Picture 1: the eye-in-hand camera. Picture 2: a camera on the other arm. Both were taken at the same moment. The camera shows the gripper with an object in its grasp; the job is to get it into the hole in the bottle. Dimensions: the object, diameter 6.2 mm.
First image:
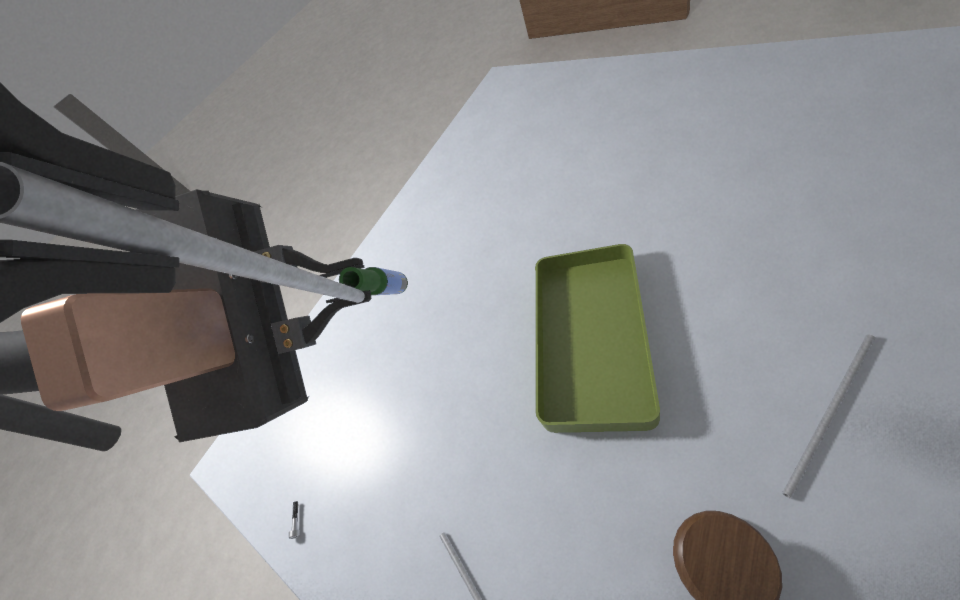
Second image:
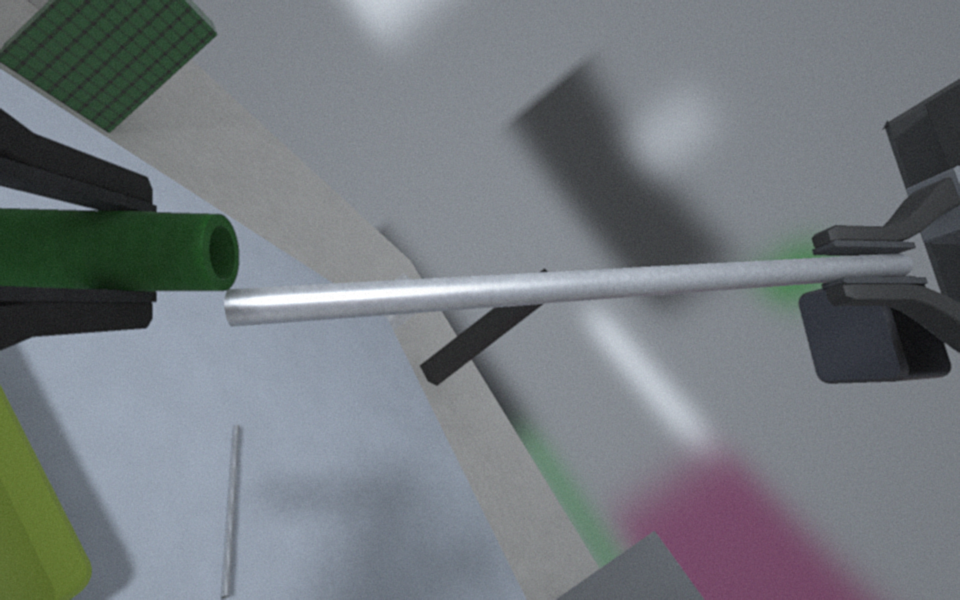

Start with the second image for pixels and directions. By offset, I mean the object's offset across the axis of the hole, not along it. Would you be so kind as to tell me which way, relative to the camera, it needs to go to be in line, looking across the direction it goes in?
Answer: Toward the camera

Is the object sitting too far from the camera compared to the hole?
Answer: Yes

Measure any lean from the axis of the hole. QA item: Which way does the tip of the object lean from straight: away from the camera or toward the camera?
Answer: The tip leans 6° toward the camera.

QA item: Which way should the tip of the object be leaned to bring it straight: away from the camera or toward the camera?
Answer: The tip should be leaned 6° away from the camera.

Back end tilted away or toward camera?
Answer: away

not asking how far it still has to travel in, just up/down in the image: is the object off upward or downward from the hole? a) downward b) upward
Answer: a

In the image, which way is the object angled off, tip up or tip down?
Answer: Tip down

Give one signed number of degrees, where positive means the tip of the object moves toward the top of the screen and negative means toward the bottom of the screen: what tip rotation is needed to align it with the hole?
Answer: 3

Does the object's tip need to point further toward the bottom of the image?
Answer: No
